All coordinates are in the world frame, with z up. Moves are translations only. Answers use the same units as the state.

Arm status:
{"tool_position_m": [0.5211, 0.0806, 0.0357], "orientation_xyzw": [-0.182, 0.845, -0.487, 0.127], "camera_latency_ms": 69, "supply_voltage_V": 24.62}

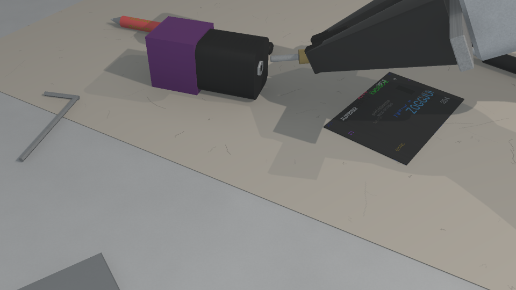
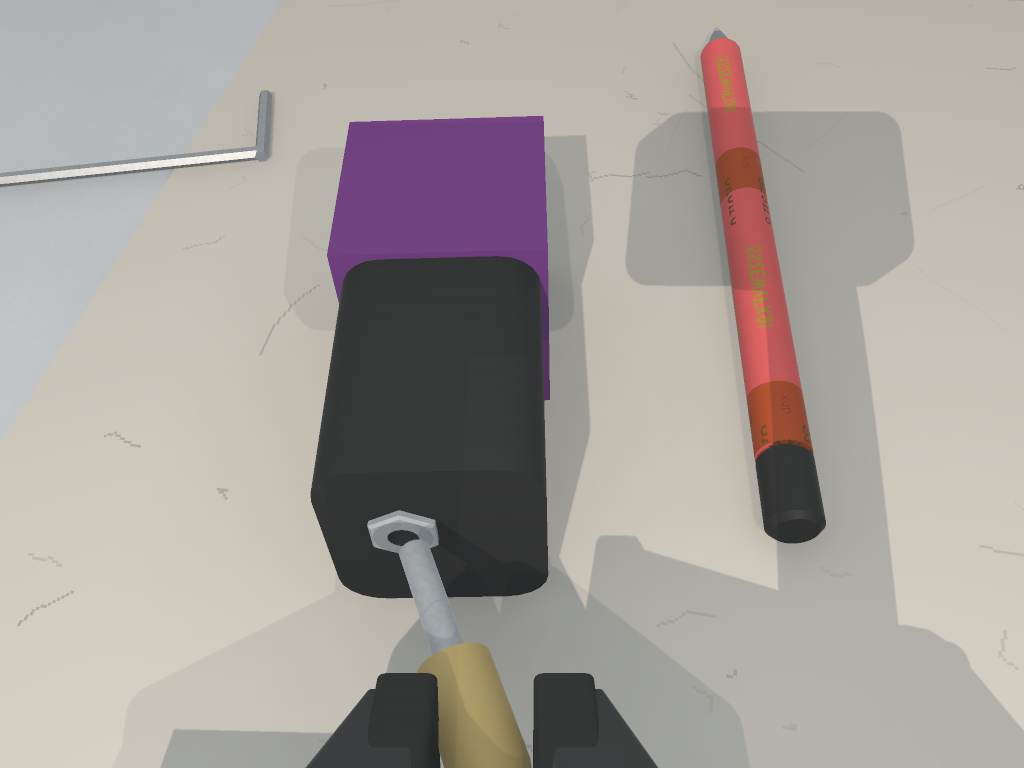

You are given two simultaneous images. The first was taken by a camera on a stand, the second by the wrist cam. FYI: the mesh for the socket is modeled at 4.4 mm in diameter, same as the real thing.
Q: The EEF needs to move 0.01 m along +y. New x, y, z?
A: [0.5211, 0.0906, 0.0357]
